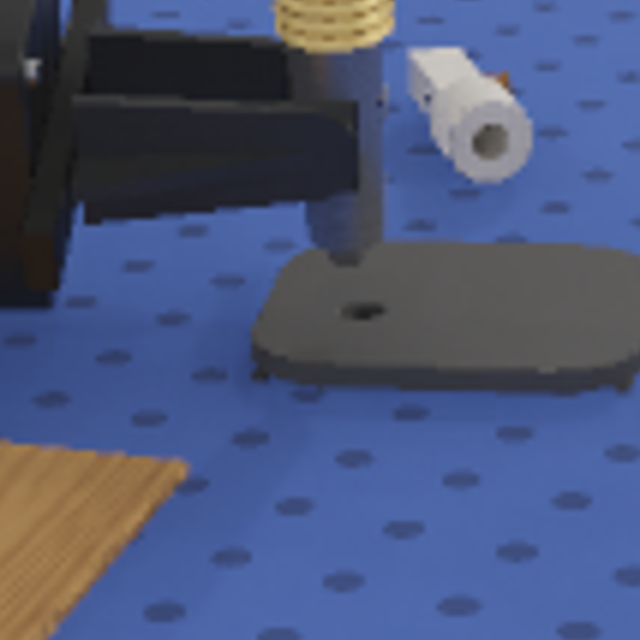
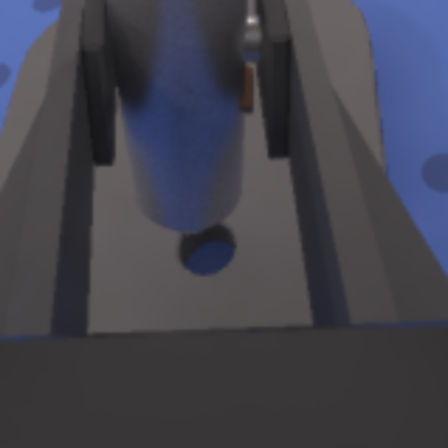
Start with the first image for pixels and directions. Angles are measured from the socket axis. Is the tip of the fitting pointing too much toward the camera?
No
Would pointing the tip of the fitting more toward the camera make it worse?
No
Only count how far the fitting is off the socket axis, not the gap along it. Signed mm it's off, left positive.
2.4 mm
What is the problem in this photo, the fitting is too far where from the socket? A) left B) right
A
